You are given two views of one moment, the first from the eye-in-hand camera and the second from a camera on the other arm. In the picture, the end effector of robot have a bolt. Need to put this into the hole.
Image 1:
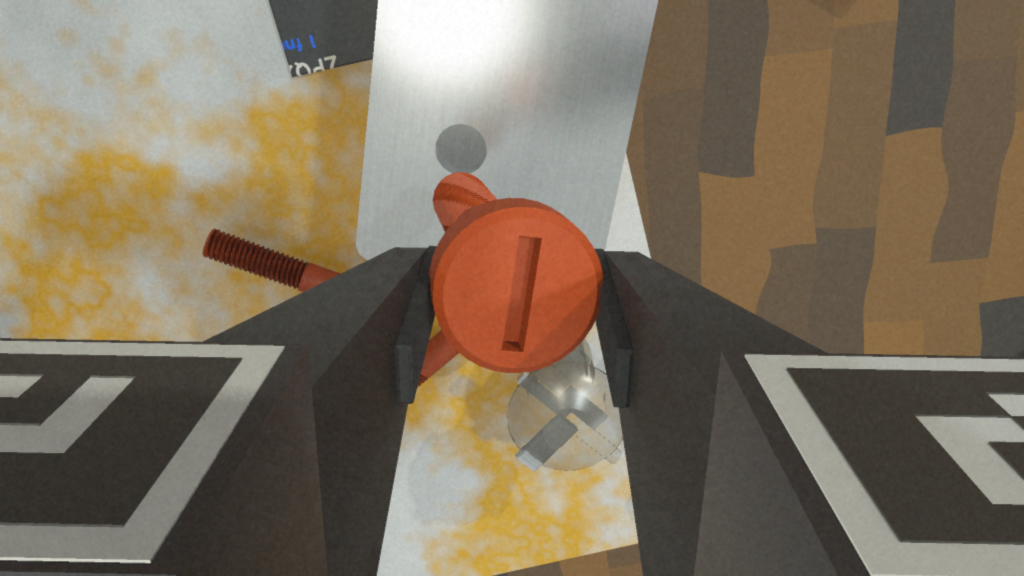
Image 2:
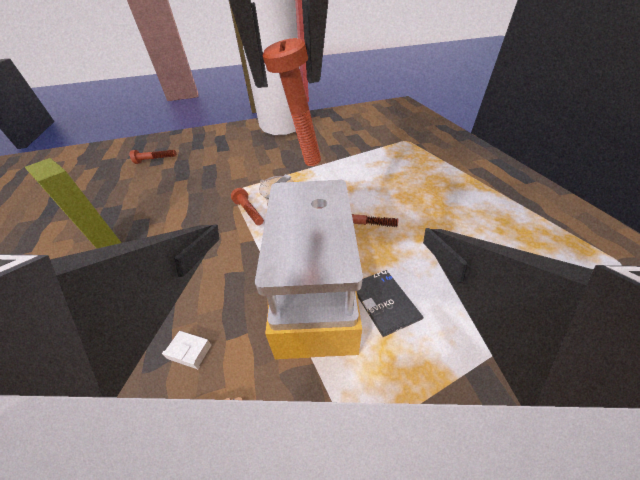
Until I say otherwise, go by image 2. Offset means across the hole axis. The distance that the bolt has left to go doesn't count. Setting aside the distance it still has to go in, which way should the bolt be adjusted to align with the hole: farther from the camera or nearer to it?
Nearer

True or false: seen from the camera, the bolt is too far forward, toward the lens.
False

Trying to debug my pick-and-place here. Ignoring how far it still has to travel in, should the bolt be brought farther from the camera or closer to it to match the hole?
Closer

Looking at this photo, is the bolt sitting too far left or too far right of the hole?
It's sitting too far left.

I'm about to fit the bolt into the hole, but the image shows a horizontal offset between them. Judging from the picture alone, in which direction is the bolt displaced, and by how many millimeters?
Left, 2 mm.

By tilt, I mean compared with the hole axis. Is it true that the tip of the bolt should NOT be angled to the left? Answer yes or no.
no

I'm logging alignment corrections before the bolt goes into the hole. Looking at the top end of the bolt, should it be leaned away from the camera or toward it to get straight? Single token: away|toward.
away

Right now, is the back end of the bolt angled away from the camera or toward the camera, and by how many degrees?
Toward the camera, 7 degrees

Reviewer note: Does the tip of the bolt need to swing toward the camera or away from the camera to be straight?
The tip needs to swing 7° toward the camera.
